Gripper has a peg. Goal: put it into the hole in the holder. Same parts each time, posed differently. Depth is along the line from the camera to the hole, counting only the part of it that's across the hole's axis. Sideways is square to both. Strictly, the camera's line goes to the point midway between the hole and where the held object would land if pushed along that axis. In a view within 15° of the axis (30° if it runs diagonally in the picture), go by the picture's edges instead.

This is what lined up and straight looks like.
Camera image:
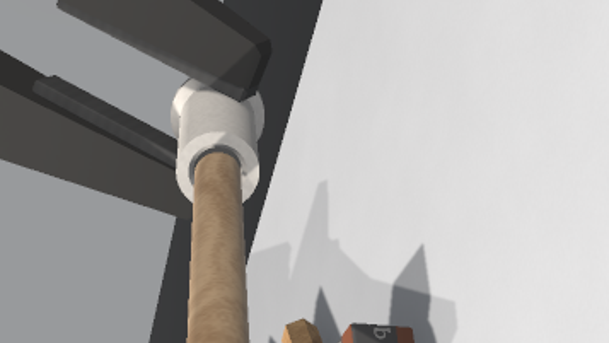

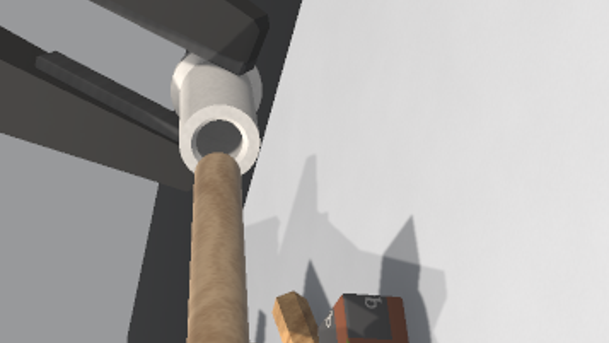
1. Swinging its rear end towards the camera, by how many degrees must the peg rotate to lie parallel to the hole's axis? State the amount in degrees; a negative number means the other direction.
-1

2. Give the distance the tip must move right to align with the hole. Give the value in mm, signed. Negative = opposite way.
0.5

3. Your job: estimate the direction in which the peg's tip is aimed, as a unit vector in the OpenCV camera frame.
[0.00, -0.55, 0.84]

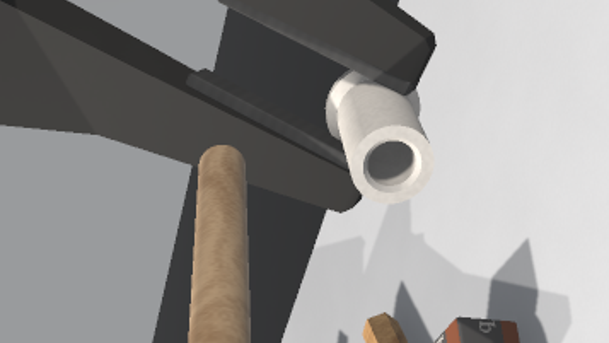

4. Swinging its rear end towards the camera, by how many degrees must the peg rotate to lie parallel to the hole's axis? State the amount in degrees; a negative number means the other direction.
1

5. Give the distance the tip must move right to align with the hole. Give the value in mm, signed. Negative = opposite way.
22.3

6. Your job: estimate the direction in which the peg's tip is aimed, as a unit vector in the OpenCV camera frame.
[0.01, -0.56, 0.83]

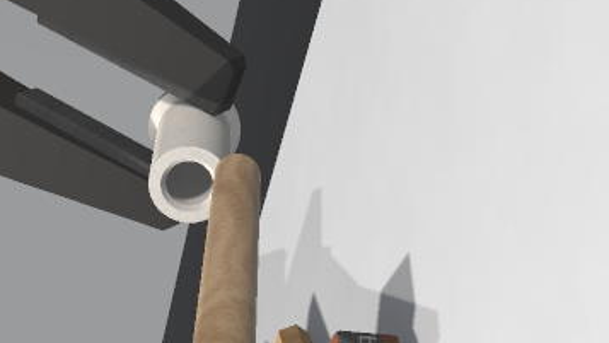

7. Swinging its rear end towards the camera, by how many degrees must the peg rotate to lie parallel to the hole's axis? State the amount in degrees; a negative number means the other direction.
0

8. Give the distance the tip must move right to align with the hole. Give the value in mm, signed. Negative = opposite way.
-6.5

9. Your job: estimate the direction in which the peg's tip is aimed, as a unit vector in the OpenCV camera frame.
[0.05, -0.54, 0.84]

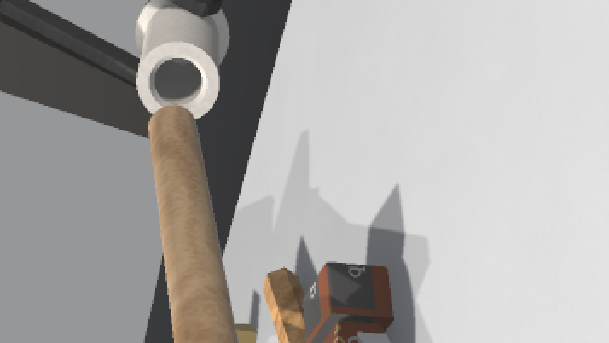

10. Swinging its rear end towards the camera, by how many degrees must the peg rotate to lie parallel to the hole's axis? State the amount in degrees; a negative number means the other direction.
6

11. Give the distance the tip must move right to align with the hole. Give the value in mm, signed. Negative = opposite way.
0.2

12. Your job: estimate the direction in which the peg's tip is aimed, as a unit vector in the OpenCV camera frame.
[-0.11, -0.65, 0.75]

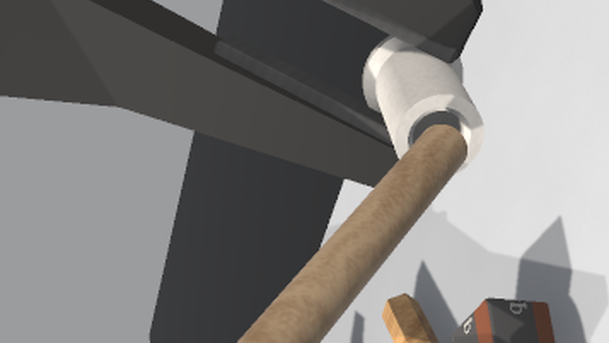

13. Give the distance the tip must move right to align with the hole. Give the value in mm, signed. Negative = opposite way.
0.0

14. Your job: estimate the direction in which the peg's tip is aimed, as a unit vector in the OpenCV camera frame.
[0.51, -0.58, 0.64]

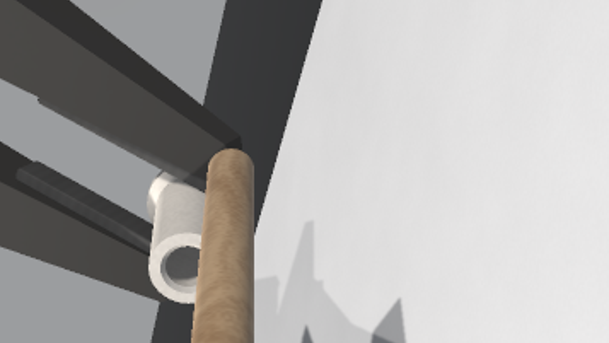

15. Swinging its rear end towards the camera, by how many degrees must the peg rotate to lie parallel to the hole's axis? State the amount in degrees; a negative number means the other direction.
0

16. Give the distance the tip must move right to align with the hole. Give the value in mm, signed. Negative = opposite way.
-5.6

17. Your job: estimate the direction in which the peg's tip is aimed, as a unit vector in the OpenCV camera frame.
[0.03, -0.55, 0.83]

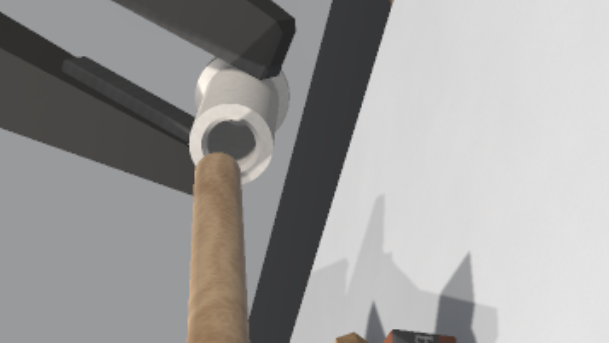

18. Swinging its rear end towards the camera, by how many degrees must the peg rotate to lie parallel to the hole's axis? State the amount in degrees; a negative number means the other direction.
1

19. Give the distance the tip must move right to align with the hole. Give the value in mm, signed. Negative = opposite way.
0.8

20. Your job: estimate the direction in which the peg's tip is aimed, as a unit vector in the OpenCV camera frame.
[0.00, -0.55, 0.84]
